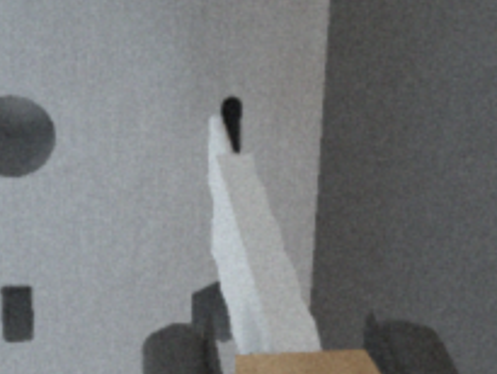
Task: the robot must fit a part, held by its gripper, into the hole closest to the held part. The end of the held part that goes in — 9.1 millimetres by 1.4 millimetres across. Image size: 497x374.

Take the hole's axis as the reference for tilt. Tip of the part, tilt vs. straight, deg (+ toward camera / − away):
4°
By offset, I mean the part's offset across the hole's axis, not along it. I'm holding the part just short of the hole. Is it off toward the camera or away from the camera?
It's off toward the camera.
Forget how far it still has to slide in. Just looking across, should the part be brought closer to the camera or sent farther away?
farther away
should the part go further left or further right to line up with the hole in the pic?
further right
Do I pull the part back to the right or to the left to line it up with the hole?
right
